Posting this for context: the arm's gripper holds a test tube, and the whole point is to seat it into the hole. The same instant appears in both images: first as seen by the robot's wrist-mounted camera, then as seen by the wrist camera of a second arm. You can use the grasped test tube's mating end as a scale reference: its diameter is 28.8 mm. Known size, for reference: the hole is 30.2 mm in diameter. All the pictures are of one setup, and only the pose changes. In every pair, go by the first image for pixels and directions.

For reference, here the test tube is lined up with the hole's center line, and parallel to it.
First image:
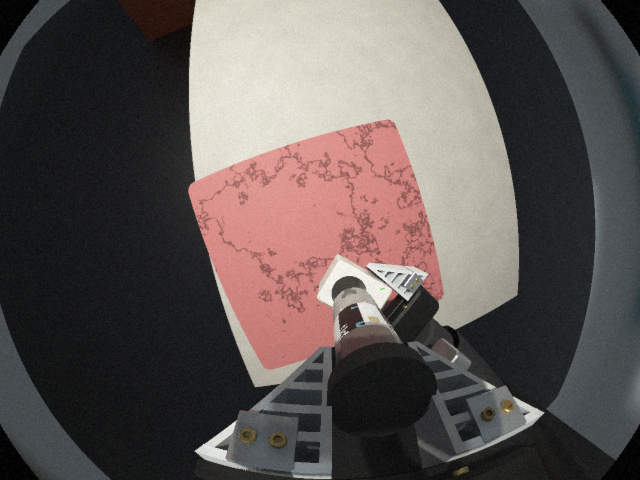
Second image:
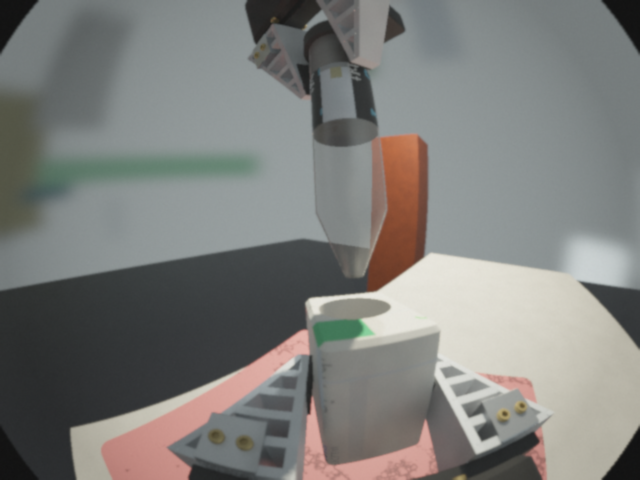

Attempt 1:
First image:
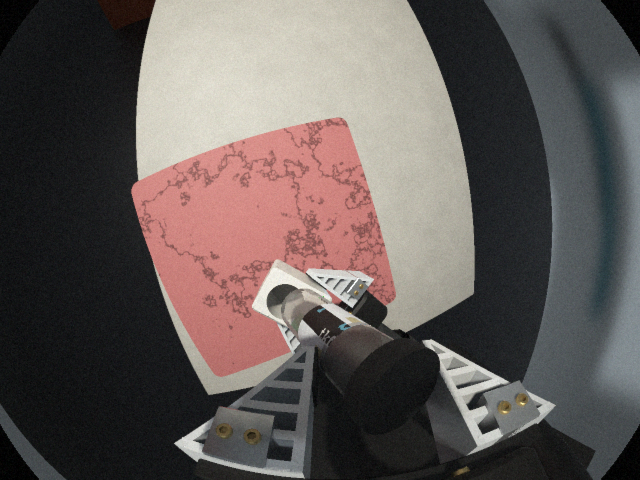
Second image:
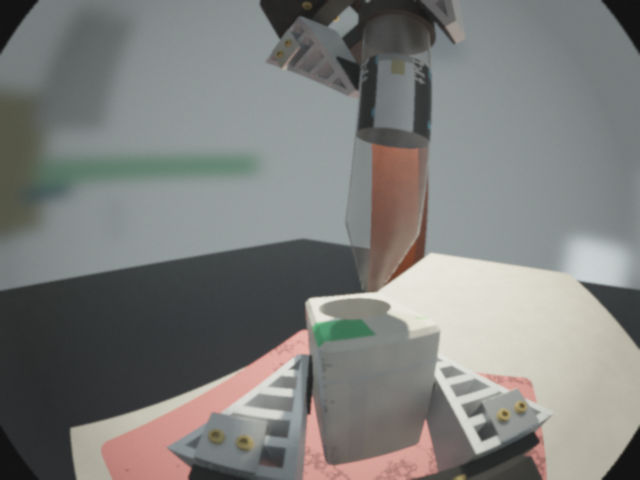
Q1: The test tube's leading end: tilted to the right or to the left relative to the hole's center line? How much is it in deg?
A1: 15.2° left
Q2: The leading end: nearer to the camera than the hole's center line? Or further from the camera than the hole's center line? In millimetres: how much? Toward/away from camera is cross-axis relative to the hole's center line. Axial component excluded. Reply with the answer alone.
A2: 5.2 mm nearer
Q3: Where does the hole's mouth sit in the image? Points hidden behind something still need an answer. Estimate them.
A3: (285,302)
